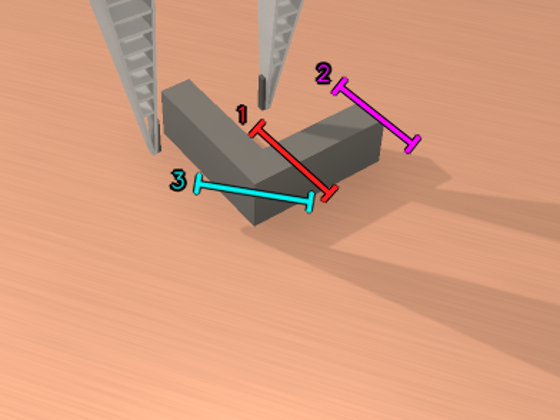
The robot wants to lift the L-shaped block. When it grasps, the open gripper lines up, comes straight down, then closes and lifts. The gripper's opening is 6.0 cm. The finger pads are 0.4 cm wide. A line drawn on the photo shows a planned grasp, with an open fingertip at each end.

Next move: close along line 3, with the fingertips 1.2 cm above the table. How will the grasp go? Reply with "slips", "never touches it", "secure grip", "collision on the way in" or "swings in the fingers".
slips
